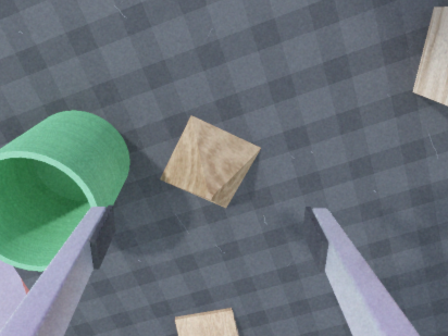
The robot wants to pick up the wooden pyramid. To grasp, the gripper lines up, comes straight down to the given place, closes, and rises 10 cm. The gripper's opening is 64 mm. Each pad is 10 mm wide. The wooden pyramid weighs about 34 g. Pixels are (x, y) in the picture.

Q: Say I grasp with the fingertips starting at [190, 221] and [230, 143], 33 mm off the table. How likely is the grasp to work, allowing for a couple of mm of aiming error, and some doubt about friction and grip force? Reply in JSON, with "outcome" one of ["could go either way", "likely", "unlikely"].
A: {"outcome": "could go either way"}
